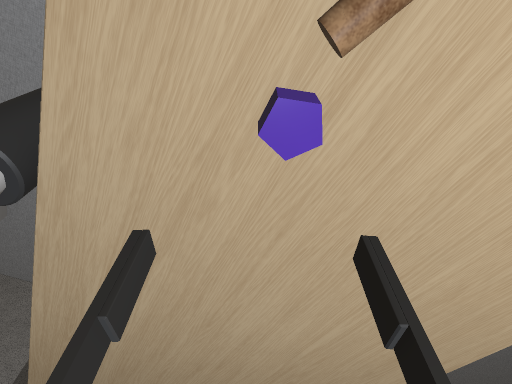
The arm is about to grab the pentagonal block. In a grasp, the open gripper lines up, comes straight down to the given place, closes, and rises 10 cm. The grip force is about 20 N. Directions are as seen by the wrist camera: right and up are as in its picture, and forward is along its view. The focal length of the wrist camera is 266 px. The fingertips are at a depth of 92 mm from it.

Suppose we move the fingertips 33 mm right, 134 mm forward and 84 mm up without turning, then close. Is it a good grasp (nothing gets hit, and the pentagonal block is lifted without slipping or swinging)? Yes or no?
Yes

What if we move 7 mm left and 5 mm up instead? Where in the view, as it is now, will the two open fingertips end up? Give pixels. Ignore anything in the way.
[132, 227] and [335, 232]

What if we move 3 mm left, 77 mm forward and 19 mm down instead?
[195, 248] and [305, 251]
